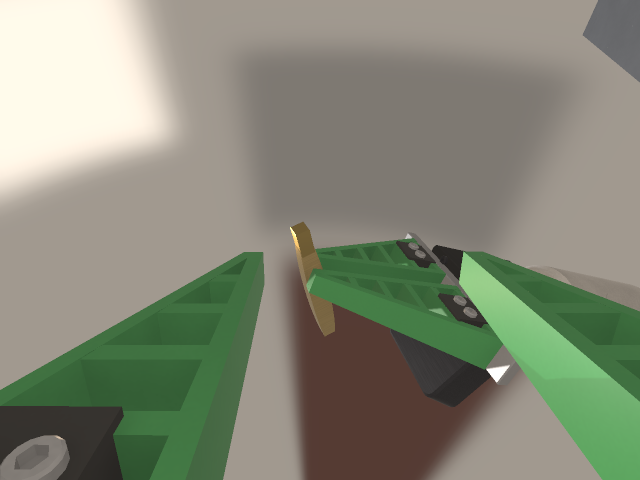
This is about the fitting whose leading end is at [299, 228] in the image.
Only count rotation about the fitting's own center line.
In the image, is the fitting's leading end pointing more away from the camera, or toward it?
toward

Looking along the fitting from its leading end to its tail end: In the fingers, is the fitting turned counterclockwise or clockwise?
counterclockwise

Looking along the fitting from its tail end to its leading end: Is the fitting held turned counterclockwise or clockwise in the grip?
clockwise

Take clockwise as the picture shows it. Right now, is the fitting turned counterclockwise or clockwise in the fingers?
counterclockwise
